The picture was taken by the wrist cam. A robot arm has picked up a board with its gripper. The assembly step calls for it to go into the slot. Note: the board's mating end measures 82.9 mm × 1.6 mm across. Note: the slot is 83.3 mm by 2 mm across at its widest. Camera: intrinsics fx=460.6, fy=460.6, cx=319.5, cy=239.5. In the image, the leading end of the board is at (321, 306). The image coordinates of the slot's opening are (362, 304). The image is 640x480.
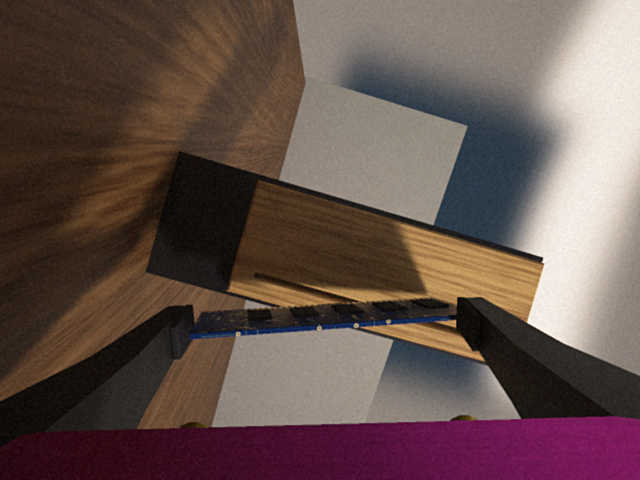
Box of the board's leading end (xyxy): [207, 297, 426, 315]
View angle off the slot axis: 13.4 deg
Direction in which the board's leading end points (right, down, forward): [-0.16, 0.00, 0.99]
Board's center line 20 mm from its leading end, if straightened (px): (325, 318)
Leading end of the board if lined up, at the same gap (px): (365, 307)
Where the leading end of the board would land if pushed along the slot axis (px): (320, 303)
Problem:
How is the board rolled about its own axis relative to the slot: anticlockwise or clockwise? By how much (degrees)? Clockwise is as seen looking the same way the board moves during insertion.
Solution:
Anticlockwise, 18.0 deg
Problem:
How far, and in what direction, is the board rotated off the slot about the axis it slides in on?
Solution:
18.0 degrees counterclockwise
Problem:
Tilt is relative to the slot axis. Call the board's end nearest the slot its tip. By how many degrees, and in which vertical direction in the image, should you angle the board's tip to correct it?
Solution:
2.2° up
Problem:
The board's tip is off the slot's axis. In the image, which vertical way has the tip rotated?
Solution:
Down
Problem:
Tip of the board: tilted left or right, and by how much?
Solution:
Left by 6.1°
